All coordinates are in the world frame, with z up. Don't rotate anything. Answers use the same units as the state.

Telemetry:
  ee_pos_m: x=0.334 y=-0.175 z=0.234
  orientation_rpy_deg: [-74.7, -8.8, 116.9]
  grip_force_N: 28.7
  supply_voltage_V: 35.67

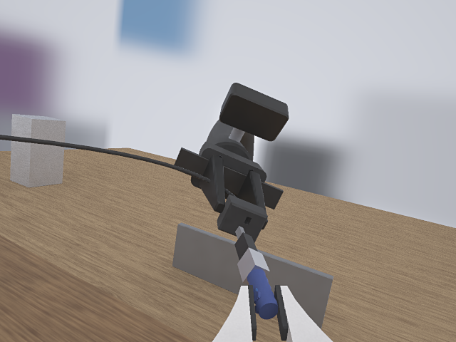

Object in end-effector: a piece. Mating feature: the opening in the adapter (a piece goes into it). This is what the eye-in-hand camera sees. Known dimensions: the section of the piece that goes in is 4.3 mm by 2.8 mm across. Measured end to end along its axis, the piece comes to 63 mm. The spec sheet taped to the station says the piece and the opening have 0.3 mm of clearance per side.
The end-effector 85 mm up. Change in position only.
x=0.000 y=0.000 z=0.085
